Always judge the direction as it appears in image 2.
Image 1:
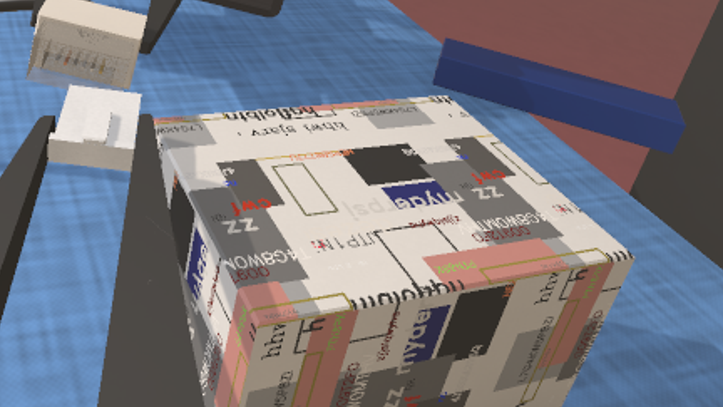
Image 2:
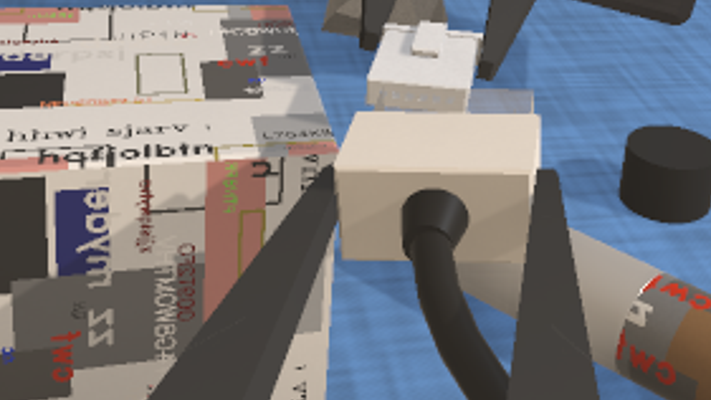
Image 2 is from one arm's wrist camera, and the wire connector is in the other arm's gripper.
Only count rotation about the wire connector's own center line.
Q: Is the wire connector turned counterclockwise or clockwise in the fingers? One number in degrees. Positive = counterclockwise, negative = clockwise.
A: 9
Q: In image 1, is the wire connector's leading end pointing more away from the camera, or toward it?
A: Away
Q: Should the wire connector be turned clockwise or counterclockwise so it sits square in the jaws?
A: Clockwise
